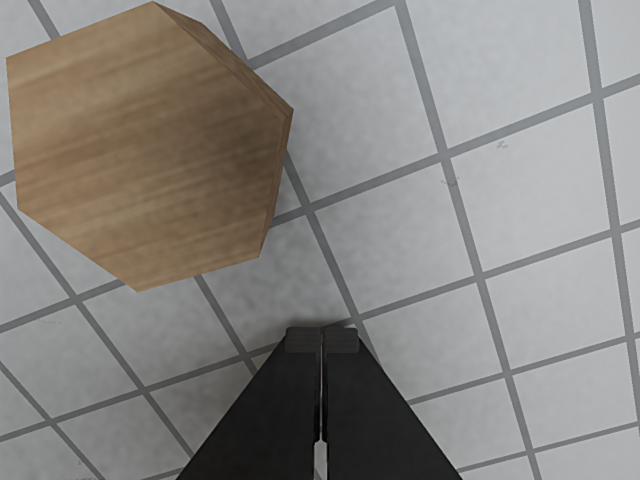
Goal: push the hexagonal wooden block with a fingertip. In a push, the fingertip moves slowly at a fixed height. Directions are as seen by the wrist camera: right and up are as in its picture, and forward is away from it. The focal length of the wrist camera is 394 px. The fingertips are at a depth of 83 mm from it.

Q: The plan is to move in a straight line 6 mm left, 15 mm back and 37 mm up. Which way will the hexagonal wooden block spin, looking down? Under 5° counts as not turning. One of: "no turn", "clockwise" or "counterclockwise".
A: counterclockwise

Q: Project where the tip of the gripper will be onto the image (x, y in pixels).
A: [286, 149]
